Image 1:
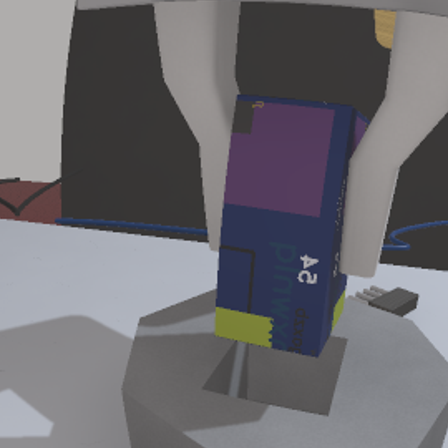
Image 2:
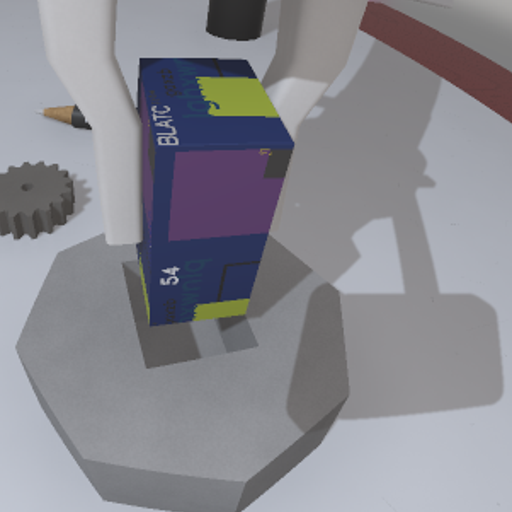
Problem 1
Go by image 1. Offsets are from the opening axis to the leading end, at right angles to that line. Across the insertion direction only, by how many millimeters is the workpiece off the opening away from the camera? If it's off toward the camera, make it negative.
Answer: -1 mm
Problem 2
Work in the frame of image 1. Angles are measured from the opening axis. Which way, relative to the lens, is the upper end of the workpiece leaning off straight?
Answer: Away from the lens
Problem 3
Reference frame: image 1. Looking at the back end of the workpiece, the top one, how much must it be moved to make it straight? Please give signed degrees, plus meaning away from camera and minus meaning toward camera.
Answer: -6°
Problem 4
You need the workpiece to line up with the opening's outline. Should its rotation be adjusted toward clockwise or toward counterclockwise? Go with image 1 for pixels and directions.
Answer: It should be adjusted toward counterclockwise.
